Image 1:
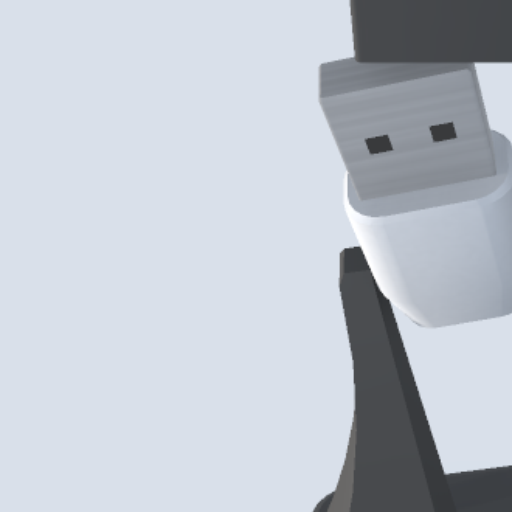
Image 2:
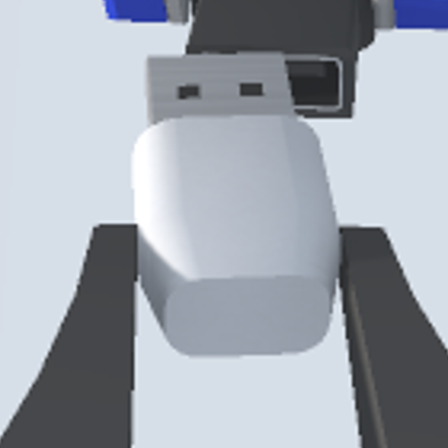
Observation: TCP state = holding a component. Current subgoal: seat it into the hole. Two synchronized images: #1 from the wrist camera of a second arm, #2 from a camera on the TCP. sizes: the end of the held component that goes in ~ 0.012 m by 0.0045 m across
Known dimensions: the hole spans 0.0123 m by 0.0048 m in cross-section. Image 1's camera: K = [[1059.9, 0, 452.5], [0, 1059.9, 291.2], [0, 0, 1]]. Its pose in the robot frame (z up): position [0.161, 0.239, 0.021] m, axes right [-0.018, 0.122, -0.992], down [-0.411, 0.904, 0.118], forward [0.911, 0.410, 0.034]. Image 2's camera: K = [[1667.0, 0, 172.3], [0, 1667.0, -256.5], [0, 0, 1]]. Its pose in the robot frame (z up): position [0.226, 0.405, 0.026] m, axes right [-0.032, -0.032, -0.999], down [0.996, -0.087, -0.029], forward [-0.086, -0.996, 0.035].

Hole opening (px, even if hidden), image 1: [453, 33]
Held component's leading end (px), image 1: [392, 66]
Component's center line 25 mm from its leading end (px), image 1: [456, 262]
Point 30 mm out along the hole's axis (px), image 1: [453, 285]
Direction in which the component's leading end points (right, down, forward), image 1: [-0.20, -0.58, -0.79]
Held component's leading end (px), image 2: [214, 74]
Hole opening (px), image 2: [269, 81]
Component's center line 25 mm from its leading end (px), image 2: [241, 269]
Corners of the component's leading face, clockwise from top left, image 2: [146, 54], [283, 50], [281, 93], [146, 97]
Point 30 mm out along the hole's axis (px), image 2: [231, 306]
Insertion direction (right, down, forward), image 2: [0.14, -0.35, 0.92]
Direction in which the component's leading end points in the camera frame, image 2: [-0.06, -0.40, 0.92]
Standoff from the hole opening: 1.8 mm
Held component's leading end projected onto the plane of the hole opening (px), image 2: [216, 63]
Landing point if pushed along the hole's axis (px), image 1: [391, 46]
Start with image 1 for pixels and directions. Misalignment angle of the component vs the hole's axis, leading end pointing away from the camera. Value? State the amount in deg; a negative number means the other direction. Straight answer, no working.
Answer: -3
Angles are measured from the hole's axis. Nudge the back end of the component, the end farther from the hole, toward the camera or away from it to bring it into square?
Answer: Toward the camera
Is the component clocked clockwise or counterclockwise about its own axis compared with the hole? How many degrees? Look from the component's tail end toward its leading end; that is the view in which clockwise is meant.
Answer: Clockwise, 3°
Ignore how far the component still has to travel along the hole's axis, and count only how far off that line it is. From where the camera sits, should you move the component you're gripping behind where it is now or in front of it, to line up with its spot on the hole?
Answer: Behind
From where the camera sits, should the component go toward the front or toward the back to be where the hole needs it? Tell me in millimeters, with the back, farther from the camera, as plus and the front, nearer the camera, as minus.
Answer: +1.5 mm
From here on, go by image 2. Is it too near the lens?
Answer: Yes
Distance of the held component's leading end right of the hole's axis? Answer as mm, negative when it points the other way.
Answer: -4.9
